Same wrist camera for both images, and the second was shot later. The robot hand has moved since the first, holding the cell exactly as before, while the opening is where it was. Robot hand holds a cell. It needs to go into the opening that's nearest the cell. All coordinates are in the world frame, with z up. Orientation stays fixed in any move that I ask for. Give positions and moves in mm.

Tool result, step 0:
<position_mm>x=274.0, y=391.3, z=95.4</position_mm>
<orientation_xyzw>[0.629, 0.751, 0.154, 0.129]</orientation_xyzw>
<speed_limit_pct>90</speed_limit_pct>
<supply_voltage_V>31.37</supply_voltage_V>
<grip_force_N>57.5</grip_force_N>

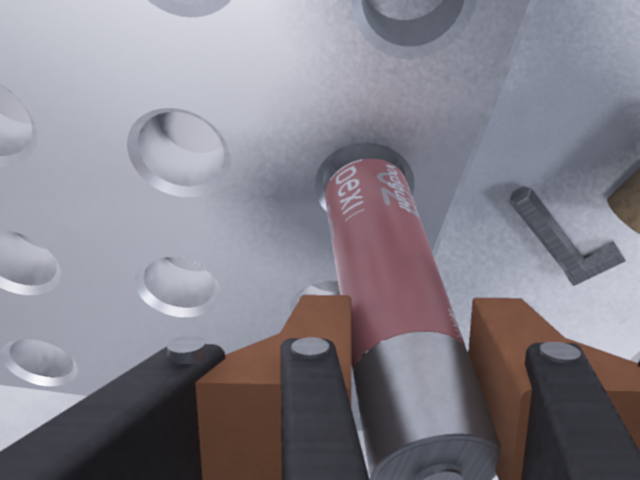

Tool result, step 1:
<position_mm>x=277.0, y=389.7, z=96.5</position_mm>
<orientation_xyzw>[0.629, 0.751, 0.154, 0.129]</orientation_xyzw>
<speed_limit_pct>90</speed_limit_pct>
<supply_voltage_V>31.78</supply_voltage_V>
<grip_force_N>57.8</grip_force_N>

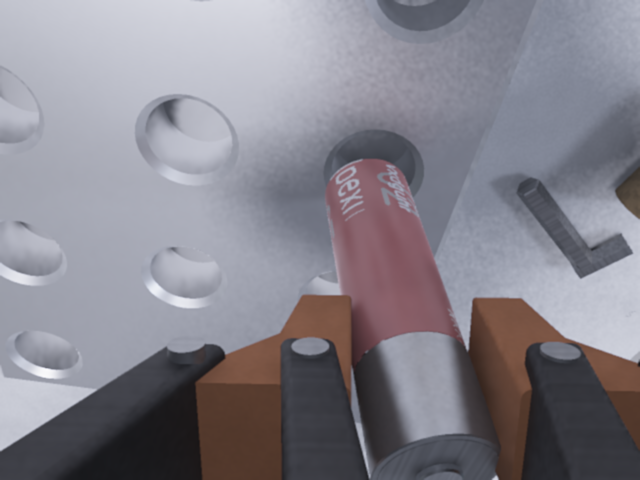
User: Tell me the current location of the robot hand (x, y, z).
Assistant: x=277.0, y=389.7, z=96.5

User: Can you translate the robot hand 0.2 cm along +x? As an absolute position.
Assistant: x=279.0, y=389.7, z=96.5

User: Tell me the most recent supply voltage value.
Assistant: 31.78 V
